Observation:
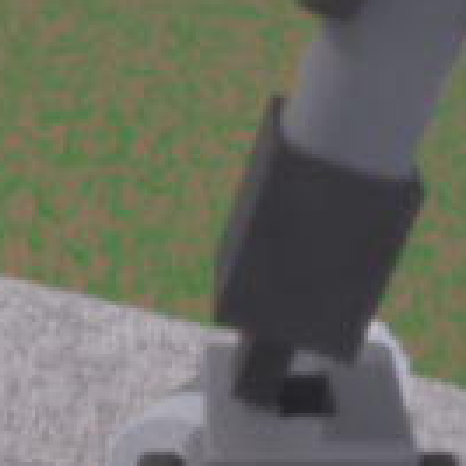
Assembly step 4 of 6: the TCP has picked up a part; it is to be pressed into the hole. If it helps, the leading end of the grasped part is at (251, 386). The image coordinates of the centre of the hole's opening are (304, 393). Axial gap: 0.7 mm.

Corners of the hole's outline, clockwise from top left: (274, 372), (328, 372), (336, 415), (279, 416)
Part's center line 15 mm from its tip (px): (326, 191)
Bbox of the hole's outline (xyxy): [274, 372, 336, 416]
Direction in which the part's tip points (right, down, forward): [-0.31, 0.82, 0.48]
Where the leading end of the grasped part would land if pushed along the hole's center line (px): (251, 394)
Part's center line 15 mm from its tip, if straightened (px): (254, 182)
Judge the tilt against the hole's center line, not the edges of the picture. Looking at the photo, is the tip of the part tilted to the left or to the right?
To the left.
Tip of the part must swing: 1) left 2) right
2
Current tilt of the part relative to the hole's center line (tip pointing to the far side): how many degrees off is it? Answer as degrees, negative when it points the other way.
-2
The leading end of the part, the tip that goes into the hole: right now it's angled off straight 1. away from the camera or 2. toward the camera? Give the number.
2
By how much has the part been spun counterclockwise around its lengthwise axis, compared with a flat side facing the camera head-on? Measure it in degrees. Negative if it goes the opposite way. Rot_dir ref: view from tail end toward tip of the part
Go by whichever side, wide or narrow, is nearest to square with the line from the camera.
10
